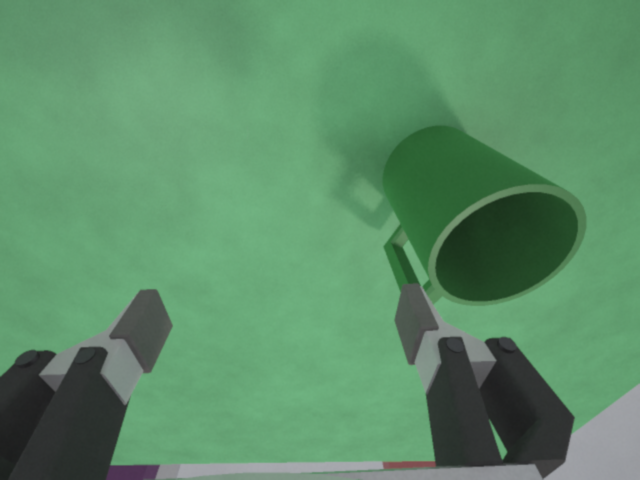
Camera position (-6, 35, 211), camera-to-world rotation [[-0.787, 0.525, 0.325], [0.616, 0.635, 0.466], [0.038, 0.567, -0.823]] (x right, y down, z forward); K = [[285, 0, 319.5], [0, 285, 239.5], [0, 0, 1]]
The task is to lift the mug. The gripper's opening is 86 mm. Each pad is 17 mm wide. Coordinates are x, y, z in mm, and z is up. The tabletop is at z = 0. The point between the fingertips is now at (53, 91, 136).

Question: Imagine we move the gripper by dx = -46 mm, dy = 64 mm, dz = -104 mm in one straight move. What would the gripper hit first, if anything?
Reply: The mug

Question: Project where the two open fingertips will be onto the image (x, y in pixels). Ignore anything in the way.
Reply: (341, 215) and (458, 213)
